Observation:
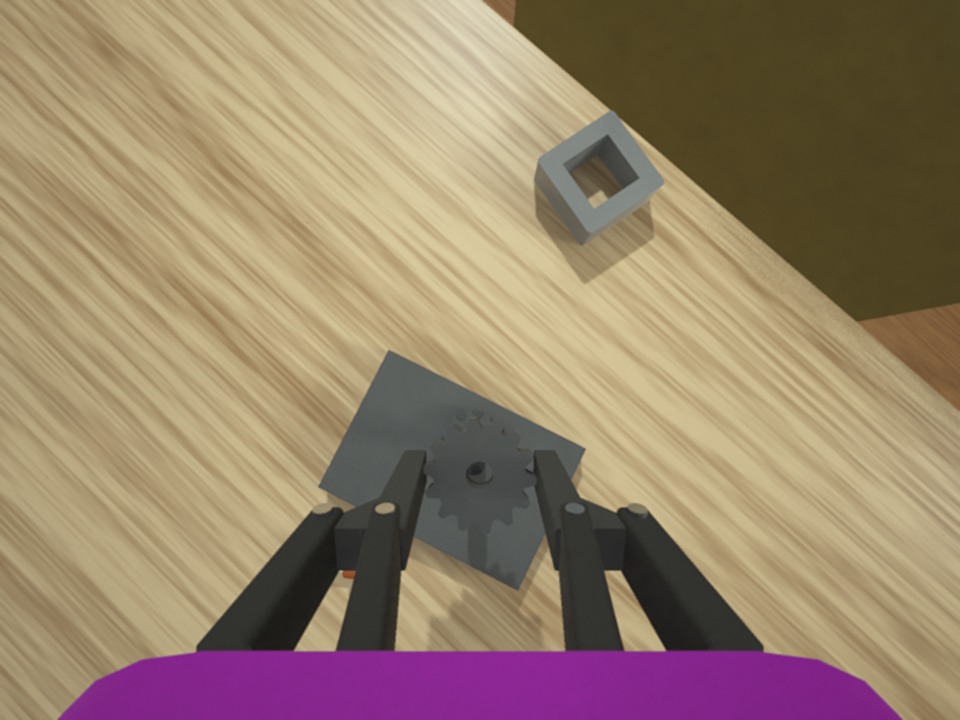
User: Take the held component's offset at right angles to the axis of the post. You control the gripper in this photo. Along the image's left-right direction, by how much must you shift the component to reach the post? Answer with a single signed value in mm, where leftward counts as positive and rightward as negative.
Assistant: +2.6 mm
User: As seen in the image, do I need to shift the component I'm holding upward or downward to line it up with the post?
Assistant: downward
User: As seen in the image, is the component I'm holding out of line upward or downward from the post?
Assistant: upward
